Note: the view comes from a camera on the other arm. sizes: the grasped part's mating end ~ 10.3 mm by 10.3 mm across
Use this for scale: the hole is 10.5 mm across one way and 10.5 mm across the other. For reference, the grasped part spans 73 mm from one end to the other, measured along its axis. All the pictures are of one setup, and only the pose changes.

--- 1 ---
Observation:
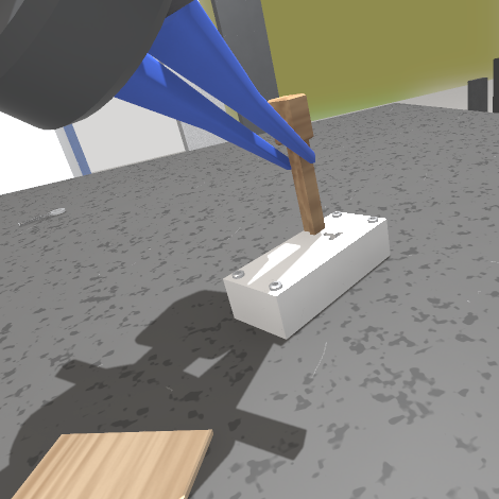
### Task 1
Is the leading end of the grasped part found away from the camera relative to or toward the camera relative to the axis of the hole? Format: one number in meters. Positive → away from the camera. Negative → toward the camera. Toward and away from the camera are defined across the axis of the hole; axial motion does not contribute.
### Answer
0.009

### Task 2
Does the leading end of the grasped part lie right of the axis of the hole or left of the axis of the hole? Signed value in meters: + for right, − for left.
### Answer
-0.009

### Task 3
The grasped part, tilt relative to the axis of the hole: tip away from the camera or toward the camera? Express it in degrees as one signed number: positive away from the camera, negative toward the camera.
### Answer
-2

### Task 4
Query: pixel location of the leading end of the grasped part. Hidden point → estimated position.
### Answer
(313, 230)

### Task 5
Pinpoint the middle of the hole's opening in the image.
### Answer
(330, 235)

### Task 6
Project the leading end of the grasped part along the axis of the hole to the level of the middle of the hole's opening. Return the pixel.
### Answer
(313, 231)

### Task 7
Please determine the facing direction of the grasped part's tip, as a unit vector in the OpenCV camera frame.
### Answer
[0.17, 0.90, 0.39]

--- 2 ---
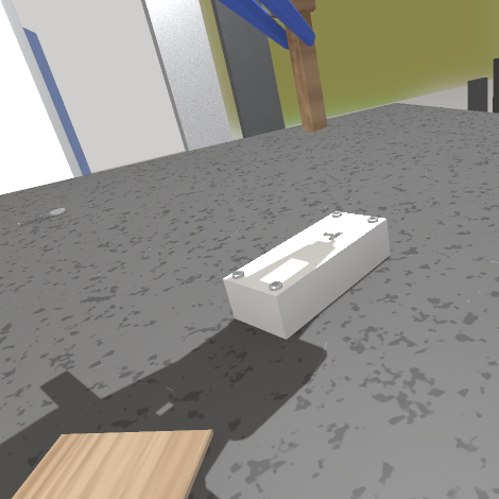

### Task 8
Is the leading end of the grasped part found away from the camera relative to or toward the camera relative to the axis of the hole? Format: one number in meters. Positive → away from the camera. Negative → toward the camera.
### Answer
0.000

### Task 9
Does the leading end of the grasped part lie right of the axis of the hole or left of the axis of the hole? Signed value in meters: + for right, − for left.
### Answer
0.000

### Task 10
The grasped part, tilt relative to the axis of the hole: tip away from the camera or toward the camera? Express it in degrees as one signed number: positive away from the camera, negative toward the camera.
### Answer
0

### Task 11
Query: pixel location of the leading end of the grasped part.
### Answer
(313, 129)

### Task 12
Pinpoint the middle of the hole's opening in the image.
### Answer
(330, 235)

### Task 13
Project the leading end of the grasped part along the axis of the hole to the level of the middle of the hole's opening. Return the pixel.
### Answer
(330, 235)

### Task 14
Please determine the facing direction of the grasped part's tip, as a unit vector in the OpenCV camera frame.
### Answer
[0.16, 0.89, 0.43]

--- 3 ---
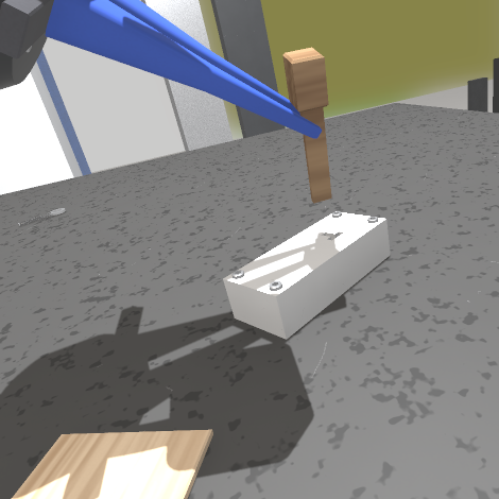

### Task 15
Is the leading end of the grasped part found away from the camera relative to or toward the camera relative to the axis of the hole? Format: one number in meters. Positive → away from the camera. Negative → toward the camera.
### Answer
0.005

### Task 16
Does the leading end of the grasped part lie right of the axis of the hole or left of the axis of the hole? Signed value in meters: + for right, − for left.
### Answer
-0.002

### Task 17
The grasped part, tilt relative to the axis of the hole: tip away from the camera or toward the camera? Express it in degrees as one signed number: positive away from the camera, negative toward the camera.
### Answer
15

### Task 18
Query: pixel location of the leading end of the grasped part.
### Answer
(319, 196)

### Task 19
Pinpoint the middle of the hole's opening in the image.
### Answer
(330, 235)

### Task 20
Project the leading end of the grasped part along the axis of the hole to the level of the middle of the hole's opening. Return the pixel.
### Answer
(325, 232)

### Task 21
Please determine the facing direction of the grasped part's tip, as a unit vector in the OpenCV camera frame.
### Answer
[0.09, 0.76, 0.65]

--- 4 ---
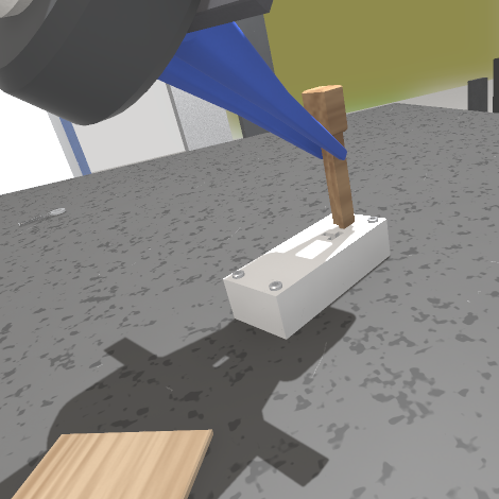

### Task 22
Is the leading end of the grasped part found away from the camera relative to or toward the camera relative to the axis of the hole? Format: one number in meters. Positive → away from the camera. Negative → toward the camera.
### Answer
0.008

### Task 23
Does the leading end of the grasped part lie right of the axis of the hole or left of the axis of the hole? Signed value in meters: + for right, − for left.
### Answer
0.007

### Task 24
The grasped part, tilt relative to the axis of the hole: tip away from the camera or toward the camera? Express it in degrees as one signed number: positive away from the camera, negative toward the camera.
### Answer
0

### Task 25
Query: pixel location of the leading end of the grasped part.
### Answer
(342, 224)

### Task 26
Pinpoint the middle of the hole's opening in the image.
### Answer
(330, 235)

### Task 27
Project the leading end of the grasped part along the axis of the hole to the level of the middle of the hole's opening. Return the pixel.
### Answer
(342, 227)

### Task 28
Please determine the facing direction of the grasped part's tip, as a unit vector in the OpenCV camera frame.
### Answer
[0.16, 0.89, 0.43]

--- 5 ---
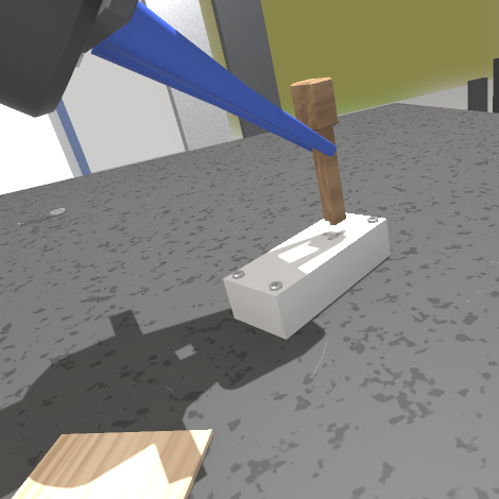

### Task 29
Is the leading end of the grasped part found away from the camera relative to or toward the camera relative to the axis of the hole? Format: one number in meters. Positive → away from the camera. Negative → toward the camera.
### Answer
0.003

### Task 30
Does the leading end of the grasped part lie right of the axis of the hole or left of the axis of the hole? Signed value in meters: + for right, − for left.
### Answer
0.003

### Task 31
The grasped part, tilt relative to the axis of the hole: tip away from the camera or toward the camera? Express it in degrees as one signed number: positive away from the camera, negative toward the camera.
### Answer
0

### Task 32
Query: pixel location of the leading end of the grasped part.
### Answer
(333, 220)

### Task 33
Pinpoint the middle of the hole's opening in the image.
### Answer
(330, 235)

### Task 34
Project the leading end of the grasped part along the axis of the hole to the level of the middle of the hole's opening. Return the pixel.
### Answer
(335, 231)

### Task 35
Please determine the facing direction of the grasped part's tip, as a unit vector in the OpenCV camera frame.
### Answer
[0.16, 0.89, 0.43]

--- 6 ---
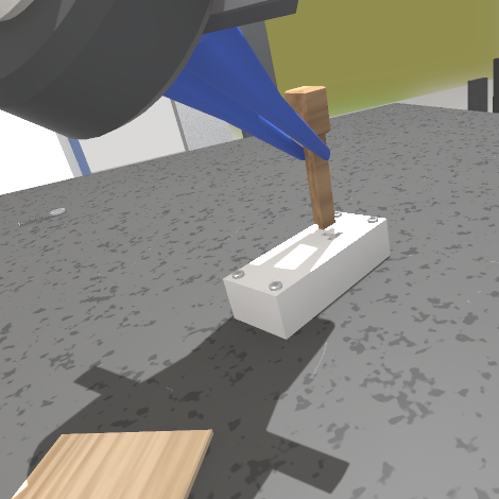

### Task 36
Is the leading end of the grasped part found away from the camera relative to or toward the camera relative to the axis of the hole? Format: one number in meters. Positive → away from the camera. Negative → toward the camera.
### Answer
0.009

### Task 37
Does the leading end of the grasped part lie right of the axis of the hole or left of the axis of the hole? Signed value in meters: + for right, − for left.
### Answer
-0.003

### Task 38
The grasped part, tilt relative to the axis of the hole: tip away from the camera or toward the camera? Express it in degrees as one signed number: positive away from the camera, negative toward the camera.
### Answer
2

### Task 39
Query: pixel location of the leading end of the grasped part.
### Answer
(322, 224)

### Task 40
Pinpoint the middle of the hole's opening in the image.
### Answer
(330, 235)

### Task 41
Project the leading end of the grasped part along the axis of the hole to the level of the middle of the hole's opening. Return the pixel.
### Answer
(323, 230)

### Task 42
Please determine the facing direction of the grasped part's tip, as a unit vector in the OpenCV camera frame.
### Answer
[0.12, 0.88, 0.46]

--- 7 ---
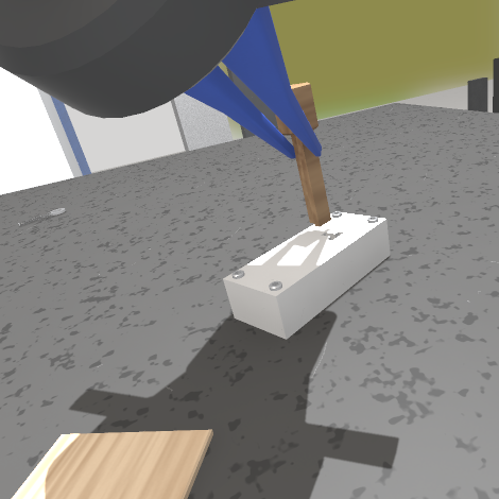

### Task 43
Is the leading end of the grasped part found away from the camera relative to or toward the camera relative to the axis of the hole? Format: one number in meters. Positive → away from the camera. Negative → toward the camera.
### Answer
0.008

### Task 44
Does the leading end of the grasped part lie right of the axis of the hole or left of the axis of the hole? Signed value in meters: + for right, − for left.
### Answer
-0.005

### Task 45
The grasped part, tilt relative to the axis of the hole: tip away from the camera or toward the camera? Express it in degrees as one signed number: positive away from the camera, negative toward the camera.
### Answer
-1

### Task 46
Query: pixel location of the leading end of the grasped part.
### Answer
(318, 222)

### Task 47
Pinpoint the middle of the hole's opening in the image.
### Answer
(330, 235)

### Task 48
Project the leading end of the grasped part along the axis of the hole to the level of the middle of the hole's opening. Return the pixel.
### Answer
(320, 230)

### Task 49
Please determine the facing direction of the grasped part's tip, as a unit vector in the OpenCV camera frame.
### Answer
[0.19, 0.90, 0.40]

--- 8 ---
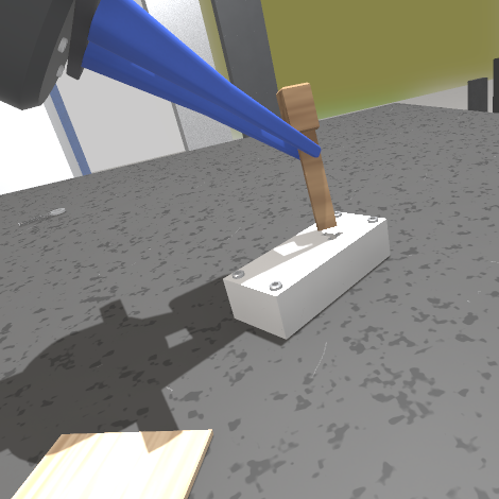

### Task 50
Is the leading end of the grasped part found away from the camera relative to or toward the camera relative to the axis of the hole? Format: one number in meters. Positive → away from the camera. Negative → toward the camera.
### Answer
-0.002

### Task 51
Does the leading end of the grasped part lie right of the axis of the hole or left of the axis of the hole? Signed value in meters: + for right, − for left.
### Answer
-0.002

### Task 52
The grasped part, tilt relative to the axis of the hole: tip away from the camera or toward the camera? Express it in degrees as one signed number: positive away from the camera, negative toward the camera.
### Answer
-12

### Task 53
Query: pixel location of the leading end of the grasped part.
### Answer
(325, 227)

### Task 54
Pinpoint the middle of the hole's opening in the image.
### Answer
(330, 235)

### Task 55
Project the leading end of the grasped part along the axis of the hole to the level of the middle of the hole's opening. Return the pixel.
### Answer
(327, 237)

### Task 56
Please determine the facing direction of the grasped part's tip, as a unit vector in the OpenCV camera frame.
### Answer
[0.23, 0.95, 0.23]
